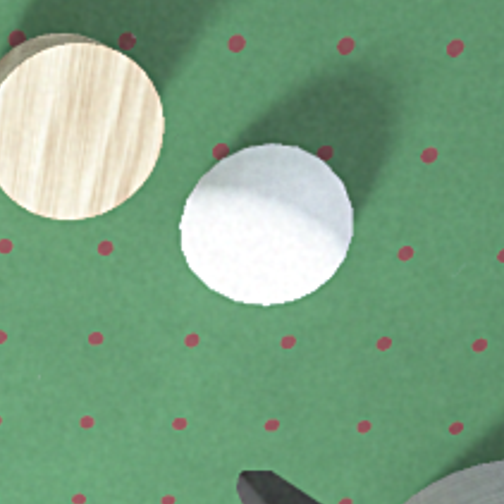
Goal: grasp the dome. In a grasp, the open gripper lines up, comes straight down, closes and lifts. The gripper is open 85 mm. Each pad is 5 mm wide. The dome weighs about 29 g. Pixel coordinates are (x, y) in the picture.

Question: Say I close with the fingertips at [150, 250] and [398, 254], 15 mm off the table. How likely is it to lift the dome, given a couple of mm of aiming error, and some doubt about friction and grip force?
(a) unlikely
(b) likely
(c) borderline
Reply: c
